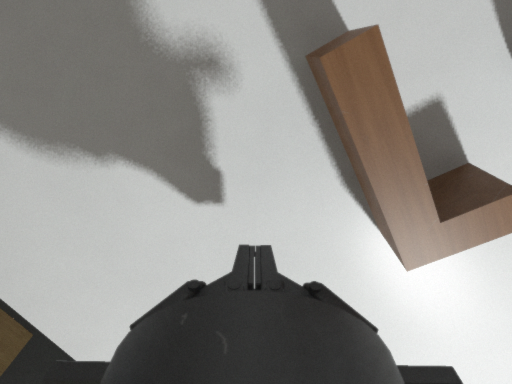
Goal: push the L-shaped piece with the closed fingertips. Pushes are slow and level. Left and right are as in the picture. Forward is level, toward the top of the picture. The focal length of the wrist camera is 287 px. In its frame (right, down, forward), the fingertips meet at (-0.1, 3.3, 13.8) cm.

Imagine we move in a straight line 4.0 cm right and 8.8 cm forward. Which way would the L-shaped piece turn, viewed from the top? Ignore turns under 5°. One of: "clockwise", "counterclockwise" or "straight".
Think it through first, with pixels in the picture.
The push goes from (254, 259) to (370, 57).
In the picture, it goes mostly up.
The center of mass is at (400, 170). Projected to the push's height, it's at (411, 180).
The push's line passes left of the center of mass.
Pushing up, left of the center of mass, turns it clockwise.
Answer: clockwise

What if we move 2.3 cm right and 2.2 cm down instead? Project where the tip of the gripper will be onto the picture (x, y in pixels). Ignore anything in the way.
(297, 233)
